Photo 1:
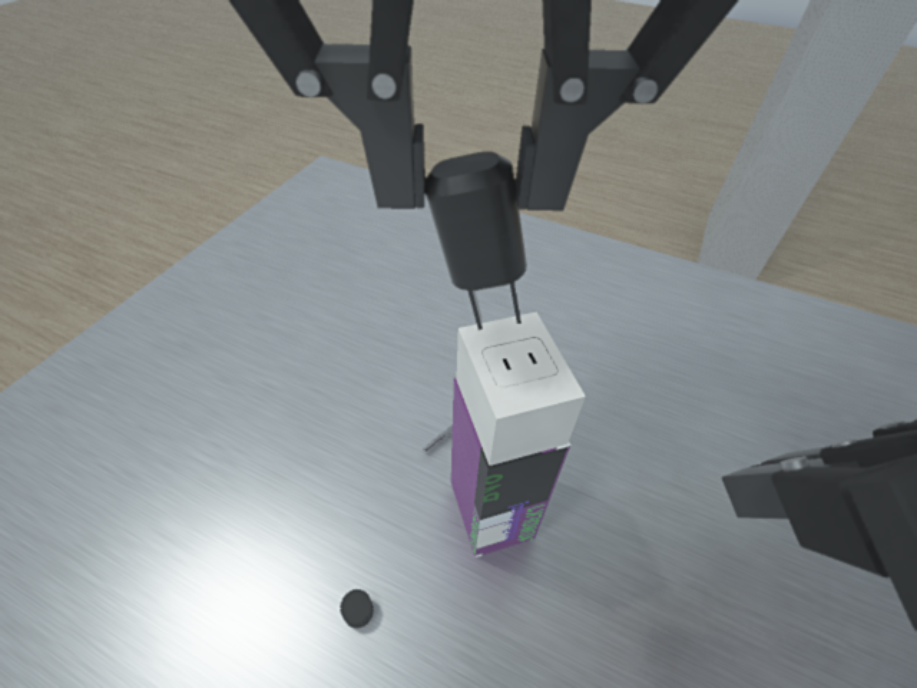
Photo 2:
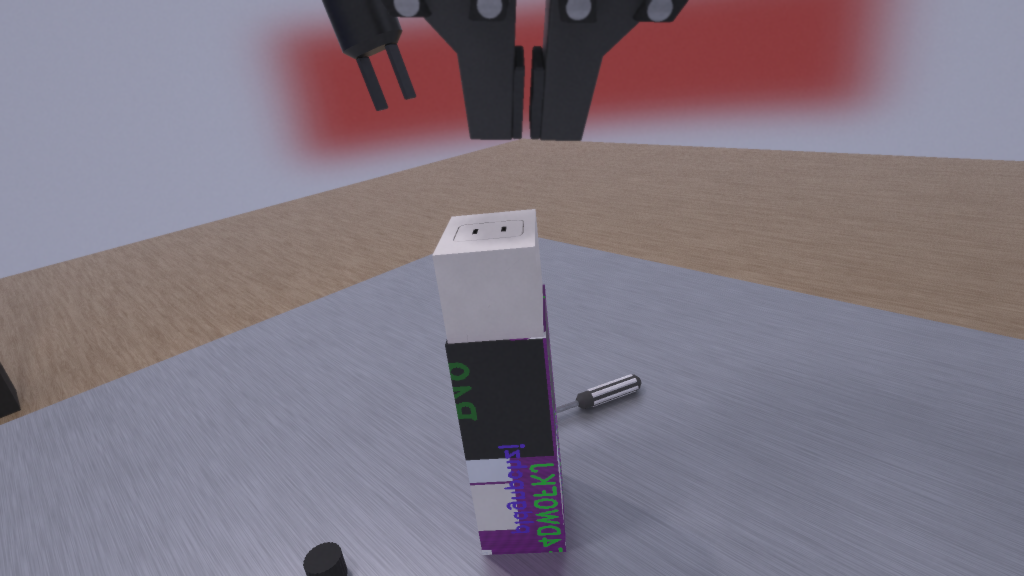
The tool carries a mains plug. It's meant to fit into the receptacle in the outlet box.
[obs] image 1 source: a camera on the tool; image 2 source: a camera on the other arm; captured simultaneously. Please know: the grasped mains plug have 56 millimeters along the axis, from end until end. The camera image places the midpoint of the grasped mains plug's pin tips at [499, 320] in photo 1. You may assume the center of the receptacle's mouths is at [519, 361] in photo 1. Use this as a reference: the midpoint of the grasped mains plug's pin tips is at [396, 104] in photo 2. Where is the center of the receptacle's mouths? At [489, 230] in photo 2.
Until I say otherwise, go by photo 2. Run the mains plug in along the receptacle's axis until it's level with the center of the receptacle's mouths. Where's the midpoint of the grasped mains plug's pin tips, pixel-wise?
[424, 254]
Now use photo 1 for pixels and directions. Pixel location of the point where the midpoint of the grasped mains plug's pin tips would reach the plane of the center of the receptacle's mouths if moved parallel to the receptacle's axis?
[487, 417]
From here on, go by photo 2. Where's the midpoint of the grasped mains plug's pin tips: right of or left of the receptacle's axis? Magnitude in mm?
29 mm left
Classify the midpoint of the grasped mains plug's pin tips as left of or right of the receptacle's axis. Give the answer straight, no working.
Left
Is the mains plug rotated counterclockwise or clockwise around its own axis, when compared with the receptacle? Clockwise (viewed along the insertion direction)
Clockwise
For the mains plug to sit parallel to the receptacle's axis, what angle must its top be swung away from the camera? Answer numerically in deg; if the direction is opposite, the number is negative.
-7
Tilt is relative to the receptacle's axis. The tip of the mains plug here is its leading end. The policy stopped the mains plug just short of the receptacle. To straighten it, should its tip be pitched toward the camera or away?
Its tip should be pitched away from the camera.
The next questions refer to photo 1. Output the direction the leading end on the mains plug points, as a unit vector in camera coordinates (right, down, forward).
[0.21, 0.65, 0.73]
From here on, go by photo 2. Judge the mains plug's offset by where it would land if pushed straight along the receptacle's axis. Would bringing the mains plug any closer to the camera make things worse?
Yes
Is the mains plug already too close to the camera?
Yes
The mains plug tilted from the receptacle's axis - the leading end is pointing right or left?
Right
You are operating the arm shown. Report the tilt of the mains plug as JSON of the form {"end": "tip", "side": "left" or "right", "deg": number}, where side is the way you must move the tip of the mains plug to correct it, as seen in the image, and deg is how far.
{"end": "tip", "side": "left", "deg": 12}
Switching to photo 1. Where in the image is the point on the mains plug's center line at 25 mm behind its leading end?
[486, 262]
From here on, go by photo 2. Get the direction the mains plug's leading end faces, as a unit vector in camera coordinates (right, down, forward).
[0.32, 0.90, 0.30]
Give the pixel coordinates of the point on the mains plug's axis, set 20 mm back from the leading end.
[374, 47]
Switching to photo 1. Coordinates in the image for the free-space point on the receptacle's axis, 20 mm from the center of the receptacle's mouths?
[525, 331]
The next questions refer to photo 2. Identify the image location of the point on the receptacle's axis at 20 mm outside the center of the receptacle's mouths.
[483, 185]
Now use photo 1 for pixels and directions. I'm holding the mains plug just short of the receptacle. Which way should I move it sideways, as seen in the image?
Right.
